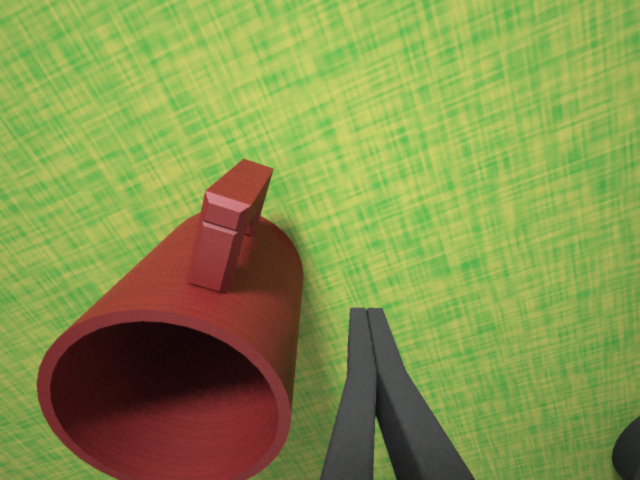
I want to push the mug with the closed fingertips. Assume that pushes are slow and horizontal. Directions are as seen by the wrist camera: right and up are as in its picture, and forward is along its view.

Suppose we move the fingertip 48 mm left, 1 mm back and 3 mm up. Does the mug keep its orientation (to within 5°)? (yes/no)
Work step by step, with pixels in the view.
The push goes from (364, 326) to (197, 317).
In the view, it goes mostly left.
The center of mass is at (216, 304). Projected to the push's height, it's at (184, 369).
The push's line passes above the center of mass.
Pushing left, above the center of mass, turns it counterclockwise.
Answer: no
